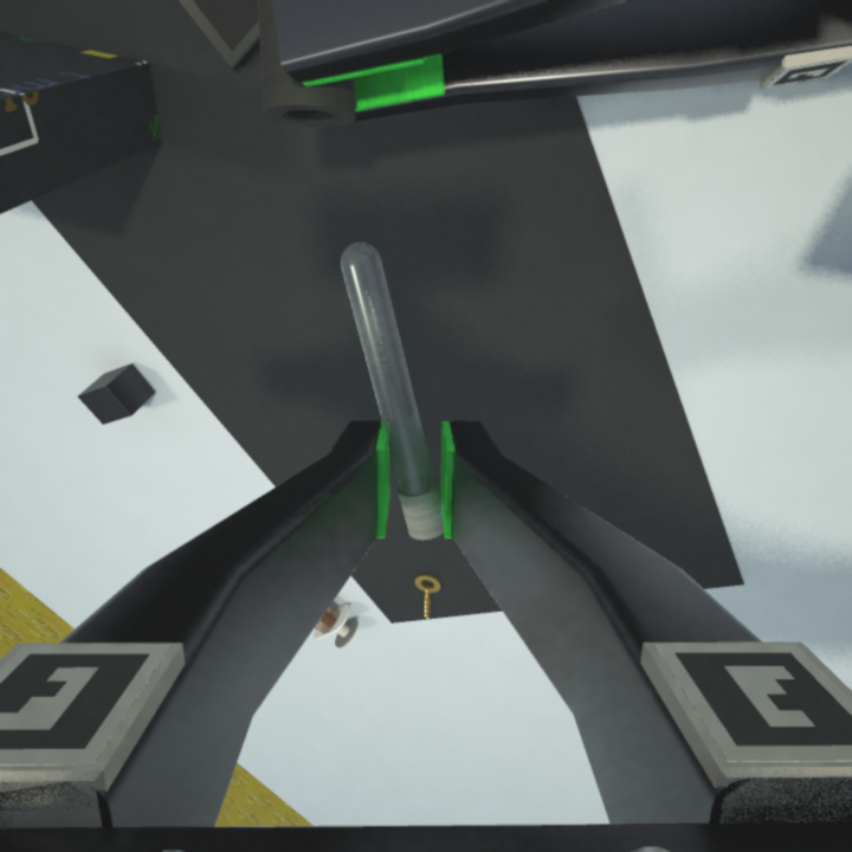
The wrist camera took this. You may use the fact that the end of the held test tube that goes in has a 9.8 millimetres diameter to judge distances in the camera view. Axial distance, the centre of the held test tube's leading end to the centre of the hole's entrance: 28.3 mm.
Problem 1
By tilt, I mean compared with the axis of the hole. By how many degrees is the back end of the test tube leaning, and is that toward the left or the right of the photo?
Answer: 14°, toward the right.
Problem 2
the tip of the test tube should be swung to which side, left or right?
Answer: right
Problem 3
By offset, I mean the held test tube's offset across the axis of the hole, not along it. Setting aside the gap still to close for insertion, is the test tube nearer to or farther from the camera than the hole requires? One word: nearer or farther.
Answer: nearer
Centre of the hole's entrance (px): (310, 117)
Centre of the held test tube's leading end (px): (355, 243)
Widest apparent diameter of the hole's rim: 50 px
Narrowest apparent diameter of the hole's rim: 12 px
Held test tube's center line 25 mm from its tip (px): (381, 343)
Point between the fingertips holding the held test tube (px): (415, 460)
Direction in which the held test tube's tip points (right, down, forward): [-0.22, -0.90, -0.37]
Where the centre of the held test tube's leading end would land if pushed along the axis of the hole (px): (353, 111)
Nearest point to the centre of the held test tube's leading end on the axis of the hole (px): (315, 243)
